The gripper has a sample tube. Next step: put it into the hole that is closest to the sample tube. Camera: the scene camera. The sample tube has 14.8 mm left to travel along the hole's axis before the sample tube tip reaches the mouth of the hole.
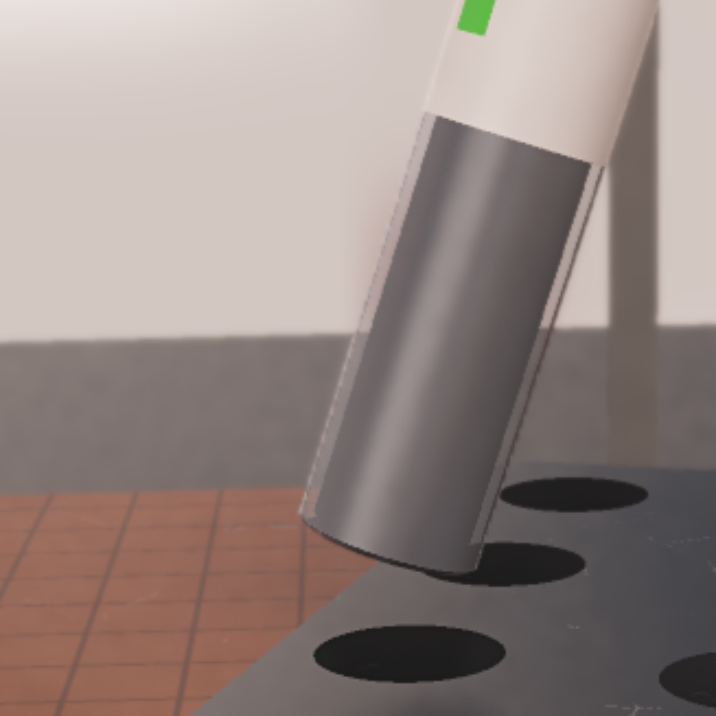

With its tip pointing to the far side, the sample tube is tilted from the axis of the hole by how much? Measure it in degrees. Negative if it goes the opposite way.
-3
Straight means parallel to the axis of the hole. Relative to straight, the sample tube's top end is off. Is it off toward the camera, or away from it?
away
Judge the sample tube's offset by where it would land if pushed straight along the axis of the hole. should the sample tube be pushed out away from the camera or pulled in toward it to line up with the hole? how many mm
pulled in toward the camera, 1.6 mm
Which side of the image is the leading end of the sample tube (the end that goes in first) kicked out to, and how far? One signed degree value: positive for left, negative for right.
18°
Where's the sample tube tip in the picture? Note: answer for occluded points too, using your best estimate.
(385, 545)
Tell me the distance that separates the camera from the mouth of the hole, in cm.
31.5 cm
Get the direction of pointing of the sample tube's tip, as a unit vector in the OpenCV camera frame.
[-0.29, 0.94, 0.16]
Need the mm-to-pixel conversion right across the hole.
7.3
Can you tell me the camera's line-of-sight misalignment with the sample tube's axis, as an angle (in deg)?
79°
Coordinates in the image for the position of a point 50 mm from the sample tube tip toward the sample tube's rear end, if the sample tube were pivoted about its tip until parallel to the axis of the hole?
(377, 179)
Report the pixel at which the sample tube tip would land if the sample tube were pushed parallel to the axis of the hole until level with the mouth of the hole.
(388, 649)
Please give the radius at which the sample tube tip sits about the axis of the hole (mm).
3.3 mm
